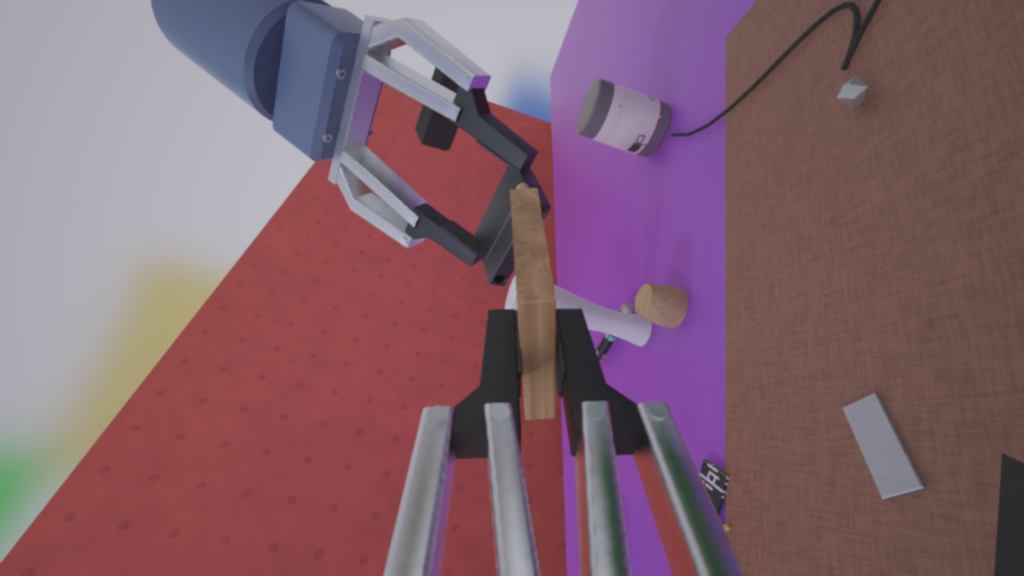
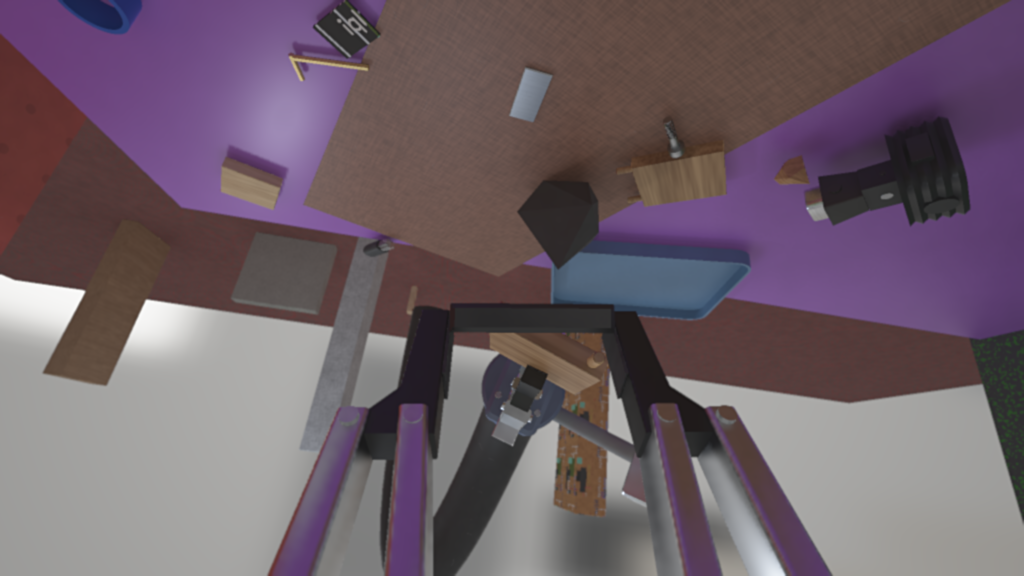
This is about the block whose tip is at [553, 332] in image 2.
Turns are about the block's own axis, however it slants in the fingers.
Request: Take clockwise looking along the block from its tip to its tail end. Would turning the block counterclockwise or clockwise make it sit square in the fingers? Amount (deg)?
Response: counterclockwise, 4°
